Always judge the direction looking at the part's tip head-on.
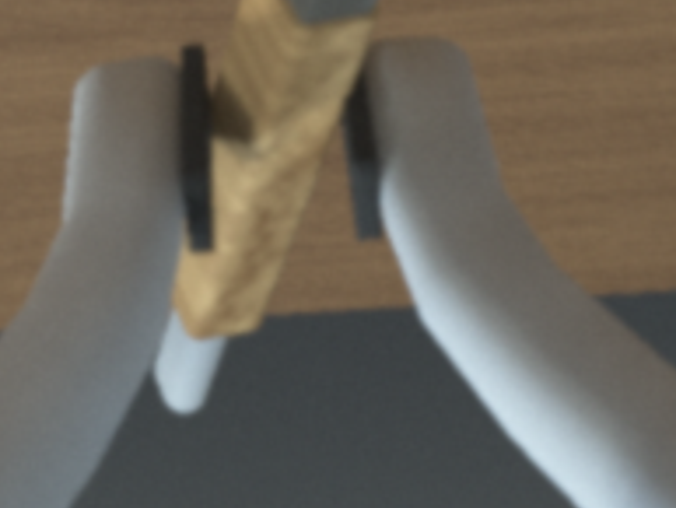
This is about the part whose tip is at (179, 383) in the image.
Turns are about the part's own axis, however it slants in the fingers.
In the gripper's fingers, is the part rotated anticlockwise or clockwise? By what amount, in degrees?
19.0° clockwise
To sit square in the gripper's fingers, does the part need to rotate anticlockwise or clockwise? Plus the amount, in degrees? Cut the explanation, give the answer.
19.0° anticlockwise
